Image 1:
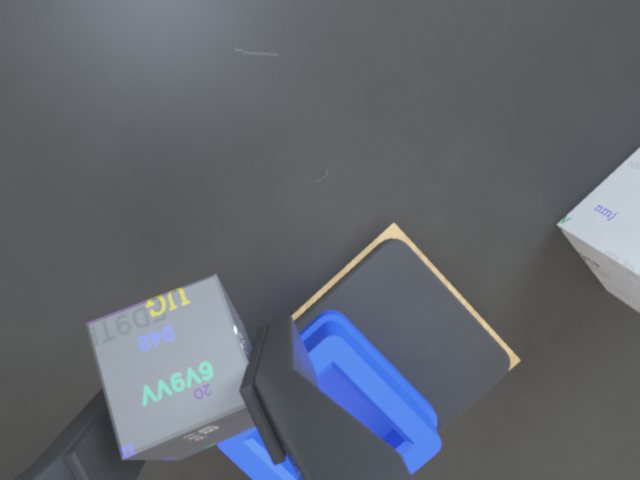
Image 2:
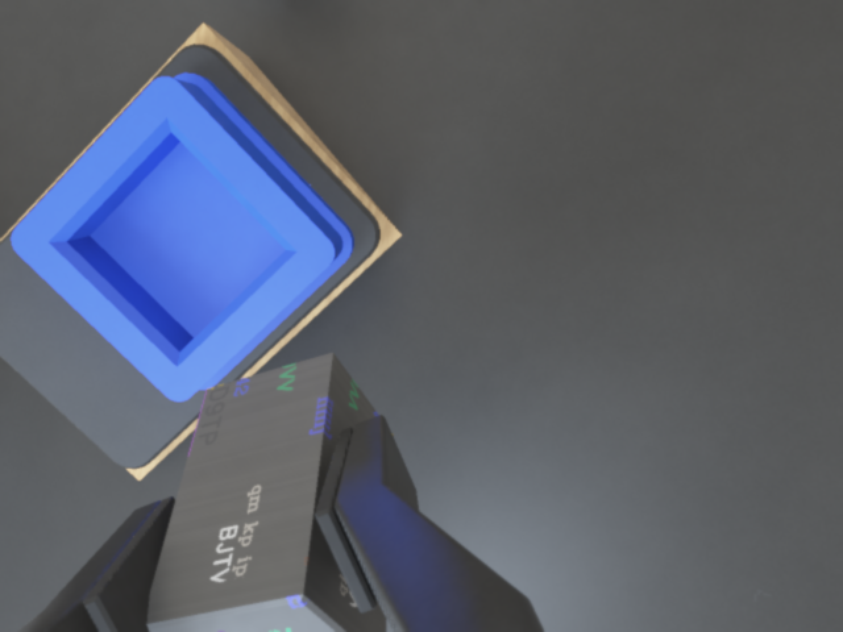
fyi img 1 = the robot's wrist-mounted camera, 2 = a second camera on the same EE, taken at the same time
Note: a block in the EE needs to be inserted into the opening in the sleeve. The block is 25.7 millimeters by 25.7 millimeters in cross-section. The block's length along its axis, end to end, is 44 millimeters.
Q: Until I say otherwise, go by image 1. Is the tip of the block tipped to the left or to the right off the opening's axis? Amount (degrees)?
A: right, 4 degrees

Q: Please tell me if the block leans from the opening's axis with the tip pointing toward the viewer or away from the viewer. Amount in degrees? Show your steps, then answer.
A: Tip at (212,389)
30 mm back along its center line: (187,372)
If it were straight, that would be at (189,454)
The difference has a component of 71.0 px toward the viewer
At about 4.56 px/mm, that's 71.0 / 4.56 = 15.6 mm
Its back end leans asin(15.6 / 30) = 31° that way, so its tip points away from the viewer
Final answer: away, 31 degrees

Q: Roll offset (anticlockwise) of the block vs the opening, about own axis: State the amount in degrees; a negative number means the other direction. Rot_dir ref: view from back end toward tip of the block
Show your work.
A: Across its tip, its midline runs from (166,408) to (257,371)
Matched to the opening, that would run from (175,424) to (249,356)
So it's rolled about 21° clockwise
Final answer: -21

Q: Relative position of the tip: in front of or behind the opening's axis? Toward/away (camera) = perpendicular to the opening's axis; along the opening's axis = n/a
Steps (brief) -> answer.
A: Image 1: tip at (212,389), opening at (329,442)
Image 2: tip at (304,410), opening at (172,246)
Let g be the gap along the axis, d the offset away from image 1's camera, and s the offset to the right in image 1
s ≈ -33.7 mm
In image 1 it looks -15.2 mm out along the axis: 0.5 g + 0.85 d + 0.16 s = -15.2
In image 2 it looks -10.5 mm out along the axis: 0.36 g - 0.4 d + 0.84 s = -10.5
Solving: g = 22.2 mm, d = -24.6 mm
Final answer: in front

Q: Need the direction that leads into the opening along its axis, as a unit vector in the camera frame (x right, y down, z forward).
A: [-0.03, -0.17, 0.98]

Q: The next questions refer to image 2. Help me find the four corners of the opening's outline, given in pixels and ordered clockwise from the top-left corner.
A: (167,131), (283,251), (176,354), (61,242)

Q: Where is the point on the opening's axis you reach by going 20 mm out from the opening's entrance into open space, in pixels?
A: (133,260)

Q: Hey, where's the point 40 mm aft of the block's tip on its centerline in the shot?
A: (272,621)

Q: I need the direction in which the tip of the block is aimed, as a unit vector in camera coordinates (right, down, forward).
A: [0.01, -0.70, 0.72]

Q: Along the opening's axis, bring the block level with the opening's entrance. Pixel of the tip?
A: (322,375)

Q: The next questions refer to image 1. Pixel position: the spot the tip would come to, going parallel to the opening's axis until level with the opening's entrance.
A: (224,356)

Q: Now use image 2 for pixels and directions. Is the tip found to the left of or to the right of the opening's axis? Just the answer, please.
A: right
